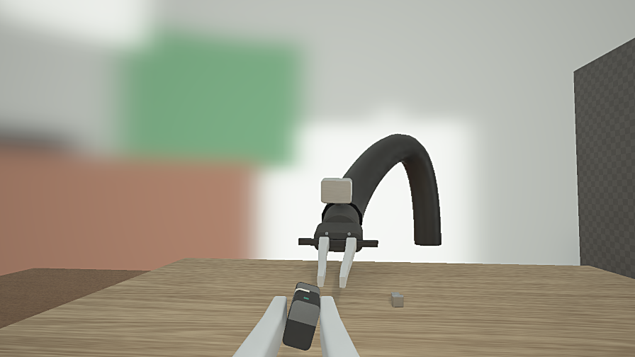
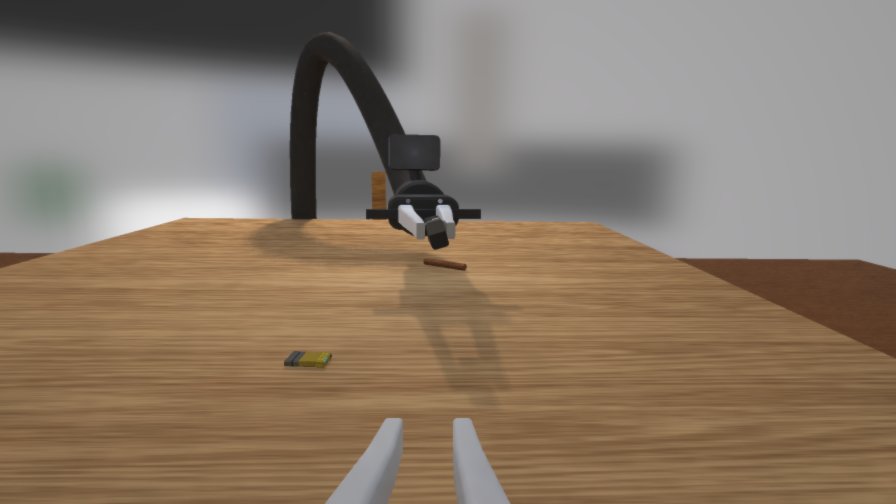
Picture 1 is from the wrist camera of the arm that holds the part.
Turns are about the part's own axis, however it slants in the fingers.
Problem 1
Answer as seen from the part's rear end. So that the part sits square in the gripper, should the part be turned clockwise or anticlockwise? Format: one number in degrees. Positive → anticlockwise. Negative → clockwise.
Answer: 16
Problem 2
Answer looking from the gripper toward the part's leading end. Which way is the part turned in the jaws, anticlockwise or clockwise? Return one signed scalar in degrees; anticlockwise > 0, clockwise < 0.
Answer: -16
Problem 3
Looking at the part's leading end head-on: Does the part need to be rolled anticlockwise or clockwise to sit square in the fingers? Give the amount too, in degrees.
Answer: Clockwise, 16 deg
